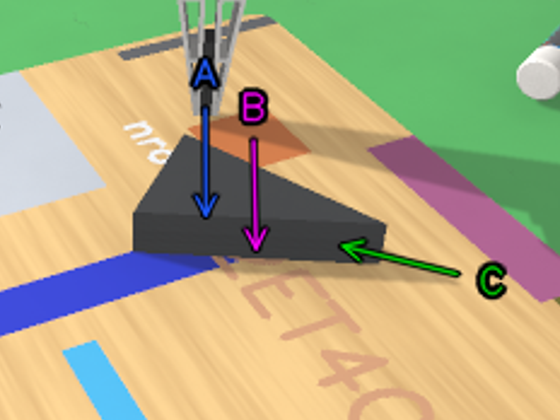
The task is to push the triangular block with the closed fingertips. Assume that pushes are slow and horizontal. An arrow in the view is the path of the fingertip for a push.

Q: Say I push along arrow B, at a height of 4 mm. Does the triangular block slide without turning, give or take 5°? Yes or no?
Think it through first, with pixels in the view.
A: The push goes from (253, 140) to (256, 248).
In the view, it goes mostly down.
The center of mass is at (230, 208). Projected to the push's height, it's at (230, 218).
The push's line passes right of the center of mass.
Pushing down, right of the center of mass, turns it clockwise.
Answer: No
